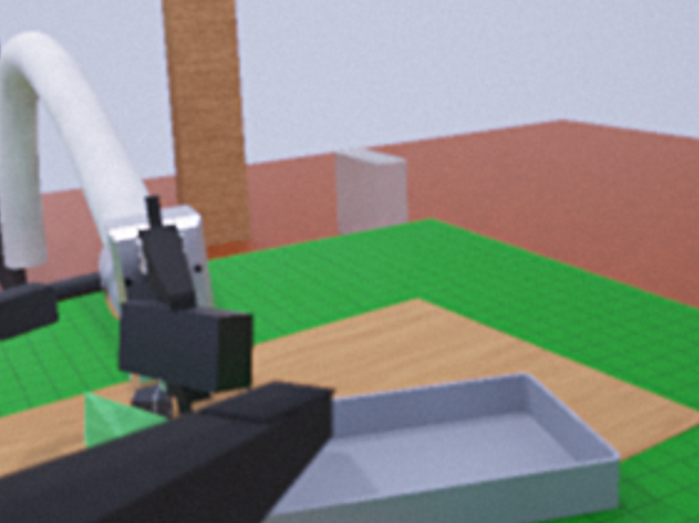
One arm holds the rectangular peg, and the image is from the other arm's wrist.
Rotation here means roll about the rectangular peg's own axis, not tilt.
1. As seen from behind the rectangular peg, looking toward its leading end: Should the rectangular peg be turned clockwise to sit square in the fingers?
yes
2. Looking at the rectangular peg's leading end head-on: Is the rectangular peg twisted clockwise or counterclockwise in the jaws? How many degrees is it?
clockwise, 14 degrees
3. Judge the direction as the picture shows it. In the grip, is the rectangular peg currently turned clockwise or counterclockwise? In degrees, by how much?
clockwise, 14 degrees
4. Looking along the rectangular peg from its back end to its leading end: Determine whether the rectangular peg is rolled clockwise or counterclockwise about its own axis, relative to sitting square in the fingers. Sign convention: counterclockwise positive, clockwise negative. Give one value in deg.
14
